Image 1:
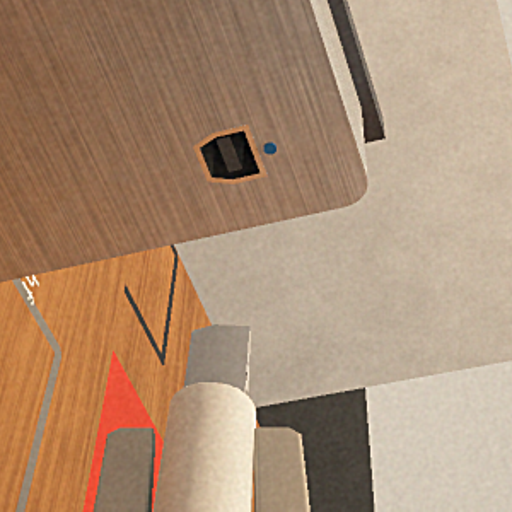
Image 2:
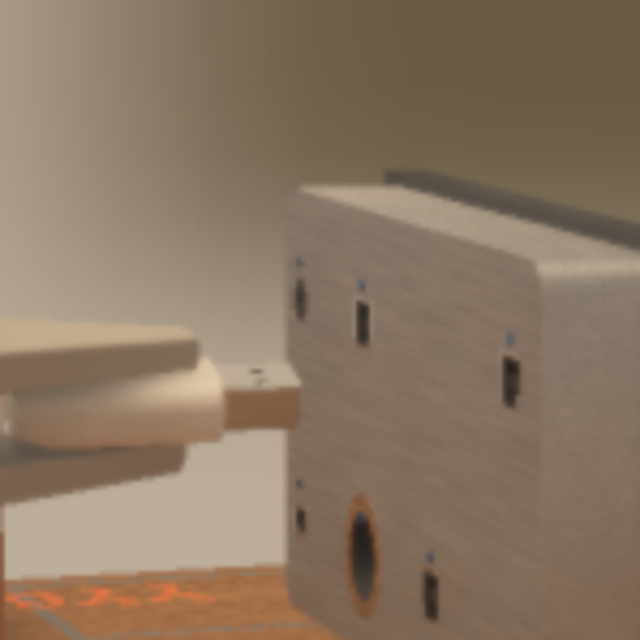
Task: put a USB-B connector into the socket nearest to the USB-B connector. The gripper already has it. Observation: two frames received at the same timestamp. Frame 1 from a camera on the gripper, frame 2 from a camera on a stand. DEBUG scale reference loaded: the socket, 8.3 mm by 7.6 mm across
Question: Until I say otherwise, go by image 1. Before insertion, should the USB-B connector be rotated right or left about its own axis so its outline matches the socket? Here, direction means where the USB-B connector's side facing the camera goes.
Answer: Left
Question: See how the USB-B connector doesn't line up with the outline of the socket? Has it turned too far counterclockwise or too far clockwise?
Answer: clockwise
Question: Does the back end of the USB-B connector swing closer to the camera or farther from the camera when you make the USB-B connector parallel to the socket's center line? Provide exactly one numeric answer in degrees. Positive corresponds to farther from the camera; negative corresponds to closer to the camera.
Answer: 1
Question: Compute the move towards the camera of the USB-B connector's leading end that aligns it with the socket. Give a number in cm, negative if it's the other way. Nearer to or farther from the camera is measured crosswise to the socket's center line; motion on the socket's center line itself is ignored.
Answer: 0.44
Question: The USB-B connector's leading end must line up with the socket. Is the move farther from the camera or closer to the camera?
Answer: Closer
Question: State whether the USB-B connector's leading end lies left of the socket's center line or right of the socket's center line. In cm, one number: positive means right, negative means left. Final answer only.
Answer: 0.15
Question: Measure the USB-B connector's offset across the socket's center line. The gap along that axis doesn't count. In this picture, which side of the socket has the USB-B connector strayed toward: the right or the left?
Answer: It has strayed toward the right.
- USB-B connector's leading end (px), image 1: (221, 346)
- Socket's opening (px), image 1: (228, 157)
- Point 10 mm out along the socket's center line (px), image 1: (224, 197)
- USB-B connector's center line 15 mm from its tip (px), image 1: (210, 443)
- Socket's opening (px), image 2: (510, 382)
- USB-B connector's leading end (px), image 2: (295, 397)
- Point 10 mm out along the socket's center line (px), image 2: (446, 385)
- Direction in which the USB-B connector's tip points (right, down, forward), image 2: [0.96, -0.04, 0.28]
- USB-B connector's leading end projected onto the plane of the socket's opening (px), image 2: (520, 389)
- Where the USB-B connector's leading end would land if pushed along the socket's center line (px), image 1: (236, 181)
